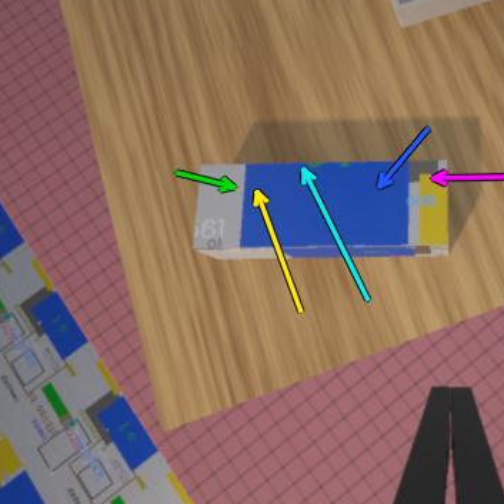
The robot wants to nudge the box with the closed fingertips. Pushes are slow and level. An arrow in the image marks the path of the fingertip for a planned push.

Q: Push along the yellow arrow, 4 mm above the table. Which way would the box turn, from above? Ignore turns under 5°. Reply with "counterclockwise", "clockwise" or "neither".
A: clockwise
